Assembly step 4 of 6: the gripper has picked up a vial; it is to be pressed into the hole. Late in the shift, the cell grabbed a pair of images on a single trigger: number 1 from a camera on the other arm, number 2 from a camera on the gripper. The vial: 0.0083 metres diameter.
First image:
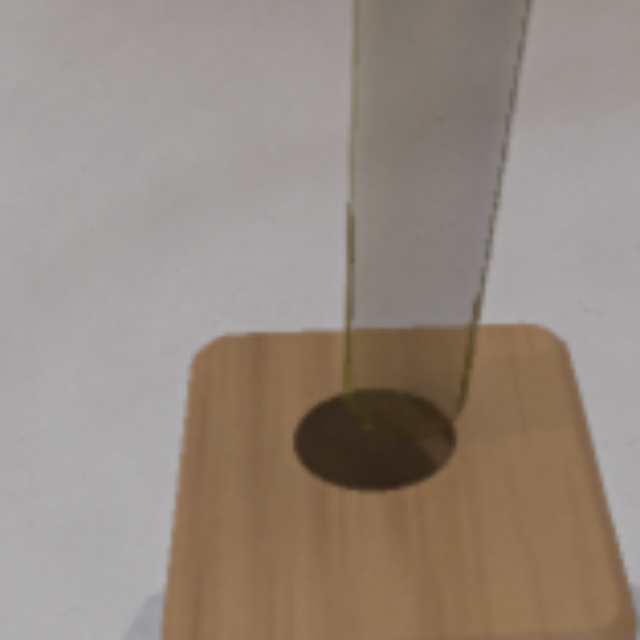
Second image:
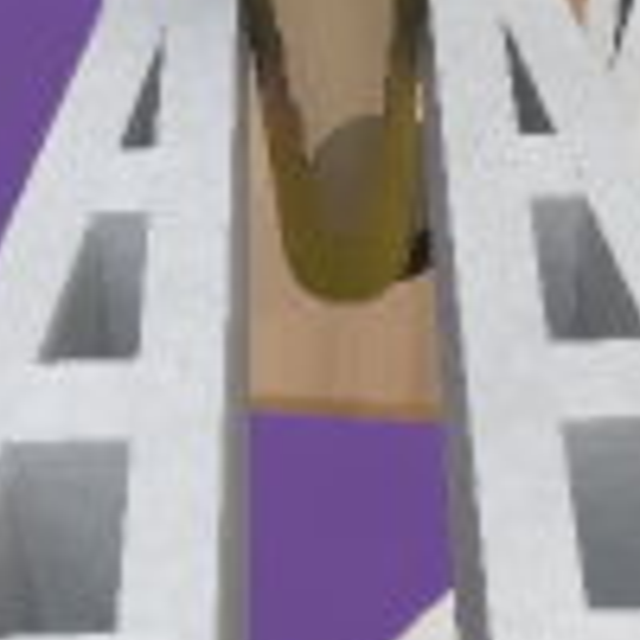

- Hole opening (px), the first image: (374, 437)
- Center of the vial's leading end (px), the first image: (404, 394)
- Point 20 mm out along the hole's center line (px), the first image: (367, 164)
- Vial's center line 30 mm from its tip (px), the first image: (438, 43)
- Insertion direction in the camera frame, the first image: [0.01, 0.76, 0.65]
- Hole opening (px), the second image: (382, 198)
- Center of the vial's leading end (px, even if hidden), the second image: (347, 243)
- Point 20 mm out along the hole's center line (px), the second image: (390, 216)
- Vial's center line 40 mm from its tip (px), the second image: (334, 27)
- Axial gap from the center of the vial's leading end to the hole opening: 1.3 mm
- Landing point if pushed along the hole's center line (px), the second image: (347, 241)
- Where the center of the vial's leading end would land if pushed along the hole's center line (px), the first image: (404, 409)
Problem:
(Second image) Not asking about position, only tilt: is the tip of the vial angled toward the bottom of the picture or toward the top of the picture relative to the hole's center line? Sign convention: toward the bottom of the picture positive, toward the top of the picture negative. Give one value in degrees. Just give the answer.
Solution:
18
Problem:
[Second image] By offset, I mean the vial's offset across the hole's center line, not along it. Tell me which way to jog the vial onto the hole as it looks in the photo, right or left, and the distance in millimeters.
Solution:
Right, 2.3 millimeters
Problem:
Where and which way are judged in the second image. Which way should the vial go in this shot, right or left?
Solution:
It should go right.
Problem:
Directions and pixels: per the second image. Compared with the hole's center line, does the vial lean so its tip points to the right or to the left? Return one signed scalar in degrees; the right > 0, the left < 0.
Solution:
1
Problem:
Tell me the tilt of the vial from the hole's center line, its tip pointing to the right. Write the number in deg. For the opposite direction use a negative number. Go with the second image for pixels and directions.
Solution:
1
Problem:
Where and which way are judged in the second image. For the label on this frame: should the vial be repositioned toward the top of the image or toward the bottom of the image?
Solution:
Top
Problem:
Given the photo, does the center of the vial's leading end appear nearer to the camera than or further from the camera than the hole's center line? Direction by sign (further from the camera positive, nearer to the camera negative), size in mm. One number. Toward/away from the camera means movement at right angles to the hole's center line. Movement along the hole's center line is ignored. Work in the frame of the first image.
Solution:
2.9
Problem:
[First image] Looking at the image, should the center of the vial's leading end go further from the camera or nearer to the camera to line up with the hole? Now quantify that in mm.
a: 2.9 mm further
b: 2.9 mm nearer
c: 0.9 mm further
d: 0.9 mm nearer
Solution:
b
